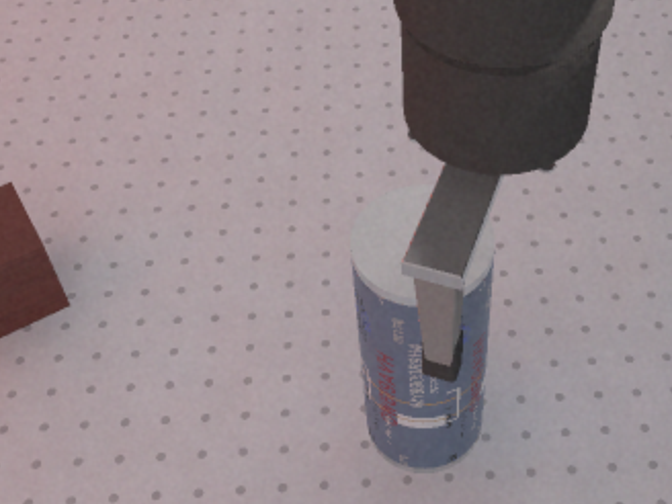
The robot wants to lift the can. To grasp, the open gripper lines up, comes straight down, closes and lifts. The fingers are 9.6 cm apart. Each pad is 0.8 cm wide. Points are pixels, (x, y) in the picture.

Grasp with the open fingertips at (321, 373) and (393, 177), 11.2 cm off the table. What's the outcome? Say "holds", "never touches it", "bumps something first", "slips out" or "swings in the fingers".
slips out
